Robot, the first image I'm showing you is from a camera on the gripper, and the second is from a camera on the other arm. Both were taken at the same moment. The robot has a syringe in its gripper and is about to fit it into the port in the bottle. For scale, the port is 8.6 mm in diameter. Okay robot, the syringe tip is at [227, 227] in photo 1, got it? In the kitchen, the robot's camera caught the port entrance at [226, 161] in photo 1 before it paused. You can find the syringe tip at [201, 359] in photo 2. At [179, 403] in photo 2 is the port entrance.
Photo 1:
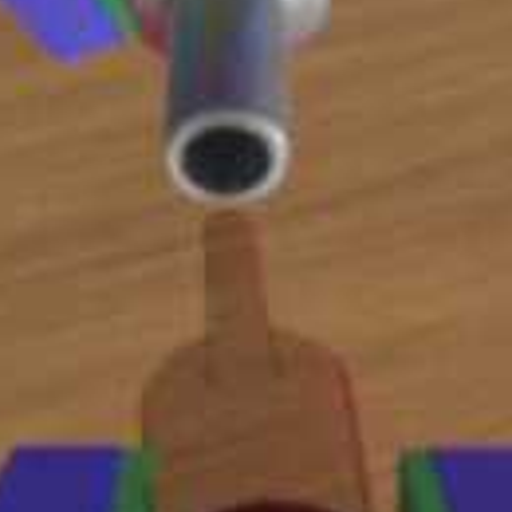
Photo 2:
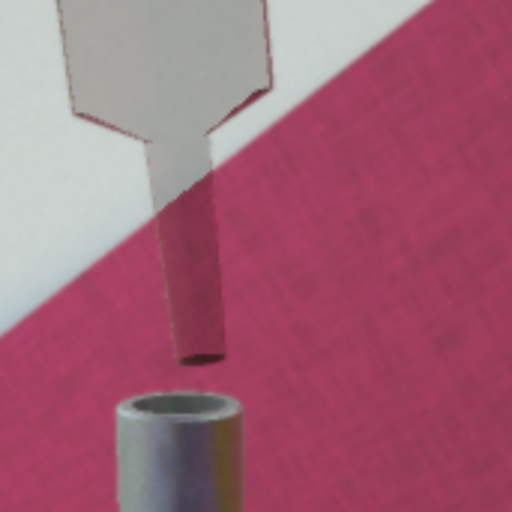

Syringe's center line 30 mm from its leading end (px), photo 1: [254, 468]
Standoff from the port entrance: 0.30 cm
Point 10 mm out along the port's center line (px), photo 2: [177, 291]
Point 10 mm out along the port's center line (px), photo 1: [226, 239]
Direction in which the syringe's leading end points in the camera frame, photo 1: [-0.07, -0.67, 0.74]
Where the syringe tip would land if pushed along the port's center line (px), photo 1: [227, 204]
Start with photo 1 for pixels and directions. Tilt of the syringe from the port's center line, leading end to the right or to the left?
Left
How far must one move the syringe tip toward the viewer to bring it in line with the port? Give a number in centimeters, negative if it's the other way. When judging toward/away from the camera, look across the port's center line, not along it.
0.54
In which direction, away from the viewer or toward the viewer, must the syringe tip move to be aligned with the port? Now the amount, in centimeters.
Toward, 0.54 cm
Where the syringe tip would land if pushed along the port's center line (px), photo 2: [202, 392]
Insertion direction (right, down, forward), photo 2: [0.02, 0.95, 0.31]
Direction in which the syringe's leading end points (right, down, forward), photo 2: [0.12, 0.93, 0.35]
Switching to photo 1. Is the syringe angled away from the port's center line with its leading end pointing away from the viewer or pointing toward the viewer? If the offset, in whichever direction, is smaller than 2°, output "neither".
Away
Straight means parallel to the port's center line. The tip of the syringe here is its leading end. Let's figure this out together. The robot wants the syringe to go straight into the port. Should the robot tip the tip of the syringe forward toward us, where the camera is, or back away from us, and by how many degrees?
Forward toward us, 5 degrees.
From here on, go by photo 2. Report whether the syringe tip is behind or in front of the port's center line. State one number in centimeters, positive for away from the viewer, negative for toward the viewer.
0.50
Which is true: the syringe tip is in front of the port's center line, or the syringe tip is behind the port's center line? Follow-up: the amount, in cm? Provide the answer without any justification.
Behind, 0.50 cm
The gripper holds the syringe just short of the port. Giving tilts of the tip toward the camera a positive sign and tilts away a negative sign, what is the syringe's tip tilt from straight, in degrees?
-3°
